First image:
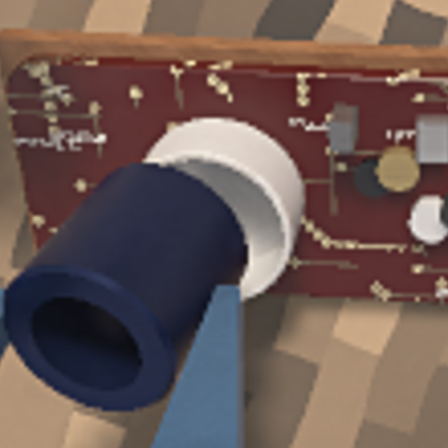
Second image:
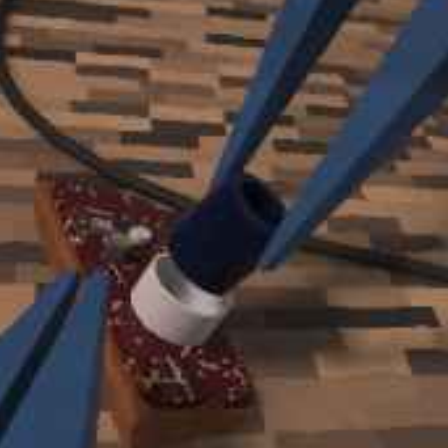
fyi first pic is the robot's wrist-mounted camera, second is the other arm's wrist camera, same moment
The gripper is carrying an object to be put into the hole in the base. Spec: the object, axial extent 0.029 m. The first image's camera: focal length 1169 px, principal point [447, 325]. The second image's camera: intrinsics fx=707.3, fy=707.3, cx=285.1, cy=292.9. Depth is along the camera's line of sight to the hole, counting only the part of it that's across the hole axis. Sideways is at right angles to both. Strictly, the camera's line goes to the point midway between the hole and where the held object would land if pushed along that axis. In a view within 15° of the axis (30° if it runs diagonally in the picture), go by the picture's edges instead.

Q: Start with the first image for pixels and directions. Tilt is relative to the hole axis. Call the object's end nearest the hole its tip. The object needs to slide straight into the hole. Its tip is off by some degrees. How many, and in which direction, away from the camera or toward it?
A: 9.9 degrees, toward the camera.
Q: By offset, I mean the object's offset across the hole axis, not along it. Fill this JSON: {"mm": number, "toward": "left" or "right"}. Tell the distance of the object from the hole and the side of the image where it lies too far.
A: {"mm": 5, "toward": "left"}
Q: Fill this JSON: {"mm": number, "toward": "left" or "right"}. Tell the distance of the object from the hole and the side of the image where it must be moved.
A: {"mm": 5, "toward": "right"}
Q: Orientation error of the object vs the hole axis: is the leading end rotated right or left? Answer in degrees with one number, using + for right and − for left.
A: 6.6
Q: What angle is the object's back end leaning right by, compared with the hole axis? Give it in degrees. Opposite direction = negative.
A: -6.6
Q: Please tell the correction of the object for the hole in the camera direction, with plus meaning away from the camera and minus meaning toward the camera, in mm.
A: +4 mm
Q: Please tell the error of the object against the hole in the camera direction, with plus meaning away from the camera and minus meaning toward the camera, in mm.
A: -4 mm
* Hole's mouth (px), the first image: [205, 231]
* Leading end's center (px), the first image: [169, 235]
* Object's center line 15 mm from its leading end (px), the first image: [129, 288]
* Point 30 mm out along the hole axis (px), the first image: [161, 324]
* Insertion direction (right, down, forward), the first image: [0.06, -0.55, 0.83]
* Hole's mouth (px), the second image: [192, 283]
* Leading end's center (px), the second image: [200, 259]
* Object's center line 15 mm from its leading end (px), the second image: [231, 232]
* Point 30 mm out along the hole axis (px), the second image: [240, 217]
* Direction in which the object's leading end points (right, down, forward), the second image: [-0.70, 0.54, 0.46]
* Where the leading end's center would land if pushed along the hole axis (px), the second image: [180, 286]
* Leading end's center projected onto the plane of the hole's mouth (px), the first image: [188, 200]
